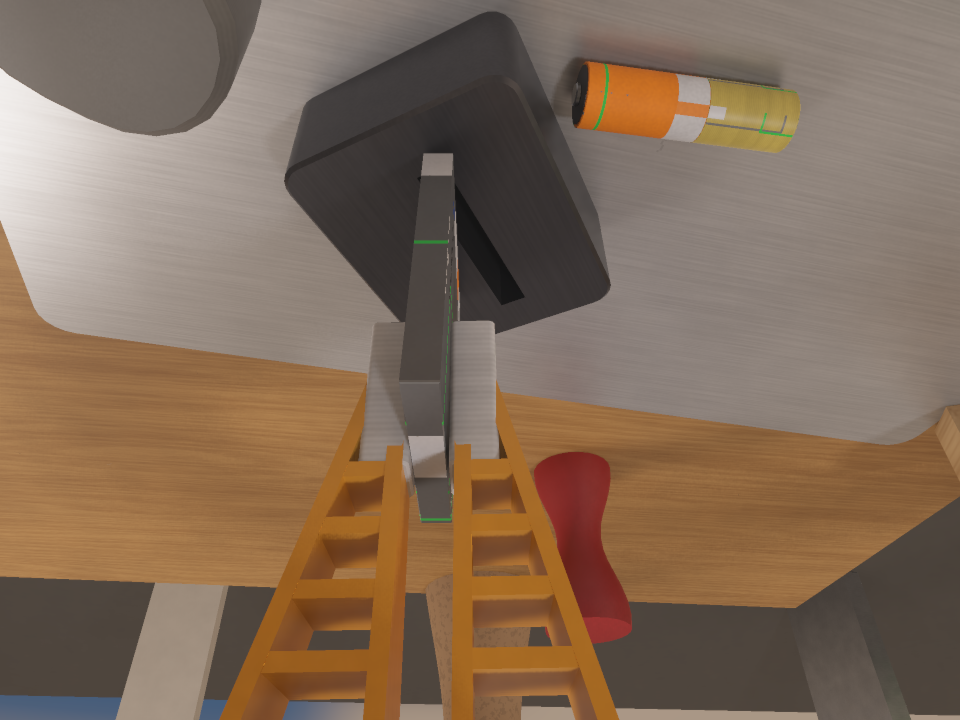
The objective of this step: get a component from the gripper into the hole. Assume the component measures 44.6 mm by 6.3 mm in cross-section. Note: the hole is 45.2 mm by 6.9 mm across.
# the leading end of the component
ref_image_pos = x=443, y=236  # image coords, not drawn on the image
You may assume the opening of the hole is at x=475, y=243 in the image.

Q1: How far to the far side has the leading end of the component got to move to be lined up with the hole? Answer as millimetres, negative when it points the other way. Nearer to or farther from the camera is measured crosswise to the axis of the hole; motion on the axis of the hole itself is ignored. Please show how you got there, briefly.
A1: Leading end at x=443, y=236, hole at x=475, y=243
Gap along the axis ≈ 1.1 mm
Pushed straight in, it lands at x=443, y=233
Its miss has a component of 8.8 px to the near side
Scale that way ≈ 3.21 px/mm
Offset = 8.8 / 3.21 = 2.7 mm
Final answer: +2.7
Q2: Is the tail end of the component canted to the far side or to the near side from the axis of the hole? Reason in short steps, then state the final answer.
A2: If it were straight, the component would be seen about 41° from end-on
It's seen about 39° from end-on
Its tail end leans 41 - 39 = 2° to the near side, so its leading end points to the far side
Final answer: near side
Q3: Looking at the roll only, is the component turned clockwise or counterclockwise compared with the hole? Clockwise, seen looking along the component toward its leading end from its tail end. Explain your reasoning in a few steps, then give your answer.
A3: Across its leading end, its midline runs from x=430, y=236 to x=456, y=236
Matched to the hole, that would run from x=431, y=241 to x=455, y=232
So it's rolled about 25° clockwise
Final answer: clockwise
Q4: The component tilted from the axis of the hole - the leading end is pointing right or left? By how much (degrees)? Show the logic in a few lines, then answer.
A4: Leading end at x=443, y=236
50 mm back along its center line: x=432, y=404
If it were straight, that would be at x=437, y=411
The difference has a component of 4.8 px left
At about 5.27 px/mm, that's 4.8 / 5.27 = 0.9 mm
Its tail end leans asin(0.9 / 50) = 1° that way, so its leading end points right
Final answer: right, 1 deg
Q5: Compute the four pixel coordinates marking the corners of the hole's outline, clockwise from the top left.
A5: x=416, y=177, x=444, y=166, x=525, y=297, x=501, y=305
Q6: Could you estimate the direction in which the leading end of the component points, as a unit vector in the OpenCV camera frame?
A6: [0.01, -0.76, 0.65]
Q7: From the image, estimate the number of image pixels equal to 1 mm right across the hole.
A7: 4.1
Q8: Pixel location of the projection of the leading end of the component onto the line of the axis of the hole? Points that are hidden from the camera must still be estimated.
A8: x=476, y=246
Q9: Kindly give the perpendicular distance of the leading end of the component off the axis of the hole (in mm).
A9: 8.2 mm
